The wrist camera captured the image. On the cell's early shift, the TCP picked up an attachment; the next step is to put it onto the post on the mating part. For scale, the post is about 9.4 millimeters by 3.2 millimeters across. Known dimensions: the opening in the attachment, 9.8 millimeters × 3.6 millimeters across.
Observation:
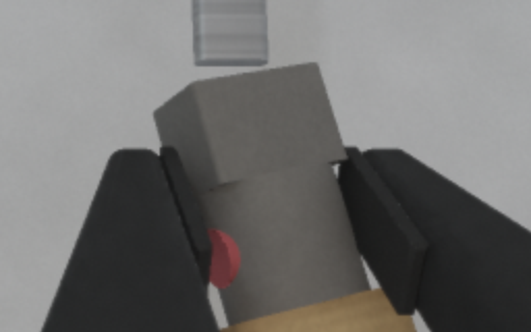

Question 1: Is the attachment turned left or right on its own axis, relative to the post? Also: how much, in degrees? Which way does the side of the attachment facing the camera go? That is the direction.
Right, 17°
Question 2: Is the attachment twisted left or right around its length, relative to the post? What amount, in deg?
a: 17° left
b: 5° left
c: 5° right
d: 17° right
d
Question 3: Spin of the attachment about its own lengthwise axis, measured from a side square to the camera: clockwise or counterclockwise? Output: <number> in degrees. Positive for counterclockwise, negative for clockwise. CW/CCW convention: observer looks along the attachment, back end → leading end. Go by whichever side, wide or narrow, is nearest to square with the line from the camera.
-33
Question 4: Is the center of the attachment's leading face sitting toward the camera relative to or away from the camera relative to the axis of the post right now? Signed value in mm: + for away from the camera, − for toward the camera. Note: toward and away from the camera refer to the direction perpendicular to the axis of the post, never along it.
-4
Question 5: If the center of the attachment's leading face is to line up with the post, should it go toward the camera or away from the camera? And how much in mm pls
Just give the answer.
Away, 4 mm
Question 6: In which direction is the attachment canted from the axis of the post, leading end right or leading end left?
Left
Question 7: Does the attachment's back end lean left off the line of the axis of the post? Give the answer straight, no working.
No
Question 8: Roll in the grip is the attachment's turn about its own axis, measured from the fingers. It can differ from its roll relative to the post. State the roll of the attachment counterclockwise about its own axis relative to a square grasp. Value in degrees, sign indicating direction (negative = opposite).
-16
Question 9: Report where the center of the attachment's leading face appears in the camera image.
[233, 87]
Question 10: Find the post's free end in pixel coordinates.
[231, 63]
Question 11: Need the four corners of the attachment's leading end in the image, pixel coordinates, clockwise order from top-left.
[149, 113], [191, 80], [320, 60], [270, 92]
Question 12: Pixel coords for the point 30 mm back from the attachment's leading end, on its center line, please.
[305, 327]
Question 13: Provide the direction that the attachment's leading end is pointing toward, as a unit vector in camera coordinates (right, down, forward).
[-0.25, -0.95, 0.17]
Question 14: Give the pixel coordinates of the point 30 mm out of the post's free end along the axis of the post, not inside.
[240, 301]
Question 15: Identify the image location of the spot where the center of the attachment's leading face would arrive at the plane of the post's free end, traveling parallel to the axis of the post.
[232, 53]
